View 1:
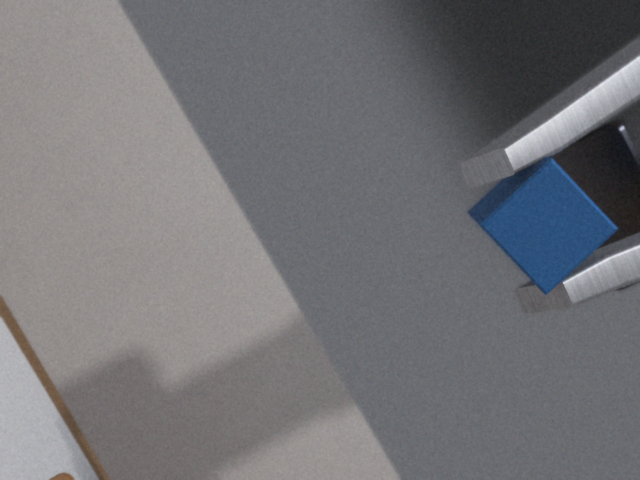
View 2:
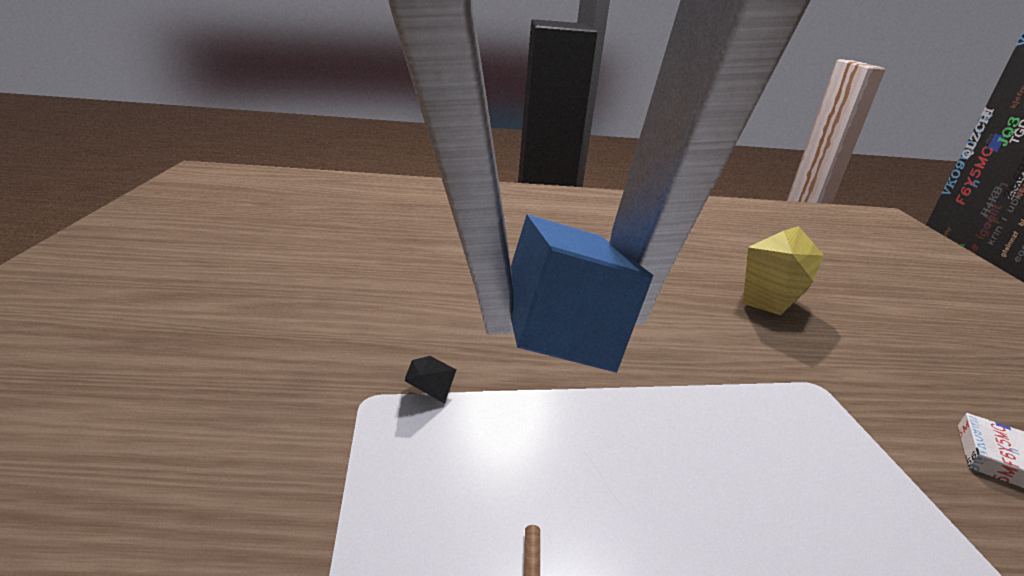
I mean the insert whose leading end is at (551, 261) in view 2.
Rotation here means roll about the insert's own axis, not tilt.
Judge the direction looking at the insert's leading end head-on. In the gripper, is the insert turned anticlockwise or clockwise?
anticlockwise

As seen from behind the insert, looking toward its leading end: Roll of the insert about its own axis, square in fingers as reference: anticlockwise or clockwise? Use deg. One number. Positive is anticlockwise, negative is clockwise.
-19

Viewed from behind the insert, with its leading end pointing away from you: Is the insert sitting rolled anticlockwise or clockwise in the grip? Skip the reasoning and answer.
clockwise
